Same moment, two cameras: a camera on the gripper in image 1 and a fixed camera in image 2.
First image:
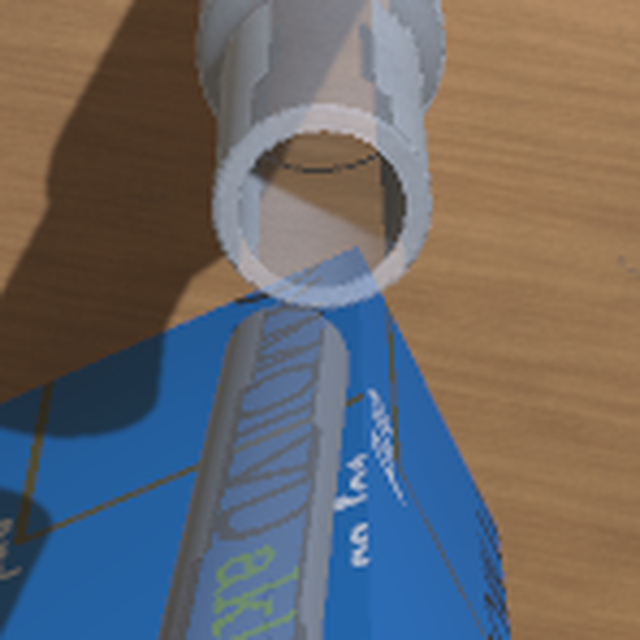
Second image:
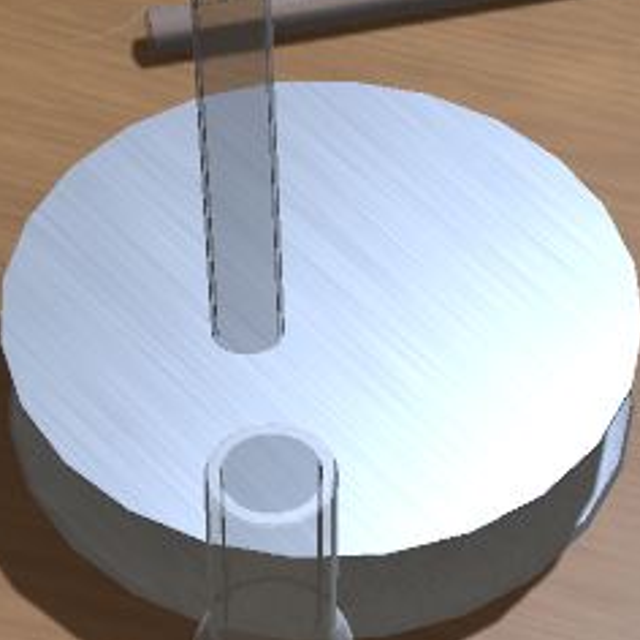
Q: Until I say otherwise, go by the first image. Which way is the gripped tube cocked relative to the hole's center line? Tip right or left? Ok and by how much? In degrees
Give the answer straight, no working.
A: 2° right
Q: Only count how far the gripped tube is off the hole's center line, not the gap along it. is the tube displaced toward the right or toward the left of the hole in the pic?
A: toward the left
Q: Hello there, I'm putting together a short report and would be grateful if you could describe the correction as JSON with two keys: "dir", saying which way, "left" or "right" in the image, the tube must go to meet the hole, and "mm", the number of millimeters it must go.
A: {"dir": "right", "mm": 2.5}
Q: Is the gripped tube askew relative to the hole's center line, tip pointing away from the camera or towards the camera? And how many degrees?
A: 7° away
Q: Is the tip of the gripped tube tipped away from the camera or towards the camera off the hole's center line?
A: away
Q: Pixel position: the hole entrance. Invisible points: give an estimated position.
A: (321, 210)
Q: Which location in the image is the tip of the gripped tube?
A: (286, 364)
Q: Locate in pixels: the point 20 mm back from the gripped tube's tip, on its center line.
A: (270, 459)
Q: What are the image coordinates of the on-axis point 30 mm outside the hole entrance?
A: (322, 368)
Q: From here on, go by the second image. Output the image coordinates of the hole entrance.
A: (271, 473)
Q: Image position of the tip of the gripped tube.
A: (248, 330)
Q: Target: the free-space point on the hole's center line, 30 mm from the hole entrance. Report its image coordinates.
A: (269, 314)
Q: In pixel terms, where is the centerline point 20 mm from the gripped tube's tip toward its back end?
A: (241, 199)
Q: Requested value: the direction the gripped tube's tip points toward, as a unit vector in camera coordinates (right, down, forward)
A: [-0.06, 0.74, 0.67]
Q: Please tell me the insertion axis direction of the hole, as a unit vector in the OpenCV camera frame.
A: [-0.09, 0.66, 0.75]
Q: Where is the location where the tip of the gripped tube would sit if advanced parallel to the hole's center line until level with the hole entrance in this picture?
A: (250, 476)
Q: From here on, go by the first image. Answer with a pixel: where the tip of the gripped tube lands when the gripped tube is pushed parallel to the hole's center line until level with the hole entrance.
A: (289, 219)
